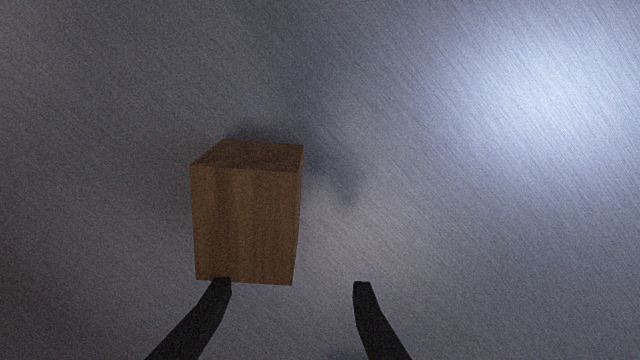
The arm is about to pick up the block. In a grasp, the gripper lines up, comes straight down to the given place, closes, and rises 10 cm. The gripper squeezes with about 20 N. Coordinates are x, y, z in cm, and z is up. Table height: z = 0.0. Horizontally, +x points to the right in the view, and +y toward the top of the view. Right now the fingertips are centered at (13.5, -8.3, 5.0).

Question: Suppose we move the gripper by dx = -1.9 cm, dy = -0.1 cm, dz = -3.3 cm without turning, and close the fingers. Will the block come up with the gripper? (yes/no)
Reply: no

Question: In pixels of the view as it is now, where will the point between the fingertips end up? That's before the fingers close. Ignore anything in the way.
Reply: (263, 252)

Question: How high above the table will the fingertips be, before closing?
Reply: 1.6 cm

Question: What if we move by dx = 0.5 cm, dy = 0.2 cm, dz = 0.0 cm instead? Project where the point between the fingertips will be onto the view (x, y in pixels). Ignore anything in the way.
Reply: (303, 285)
